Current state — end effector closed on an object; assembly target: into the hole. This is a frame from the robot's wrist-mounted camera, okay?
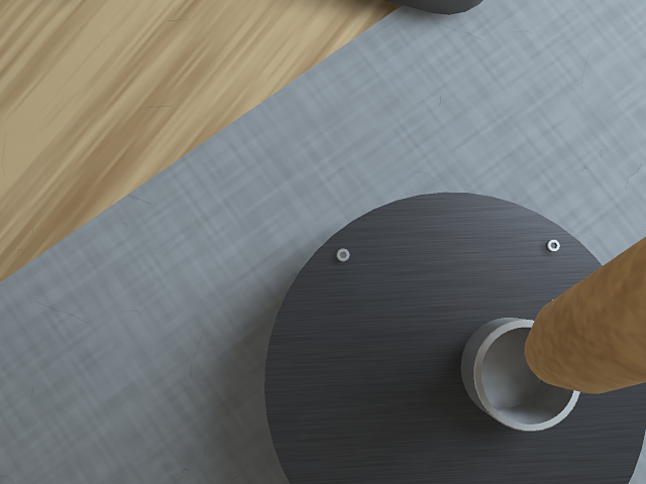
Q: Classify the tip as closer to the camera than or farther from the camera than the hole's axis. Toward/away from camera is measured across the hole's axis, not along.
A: farther
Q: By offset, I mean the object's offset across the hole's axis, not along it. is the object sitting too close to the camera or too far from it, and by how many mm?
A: too far from the camera, 4.0 mm
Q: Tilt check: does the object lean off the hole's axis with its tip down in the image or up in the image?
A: down
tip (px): (554, 355)
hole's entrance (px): (528, 375)
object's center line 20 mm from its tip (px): (588, 340)
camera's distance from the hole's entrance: 16.9 cm
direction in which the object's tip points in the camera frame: [-0.03, 0.43, 0.90]
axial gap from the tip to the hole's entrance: 4.4 mm
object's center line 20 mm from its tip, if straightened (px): (591, 365)
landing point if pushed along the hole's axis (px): (547, 353)
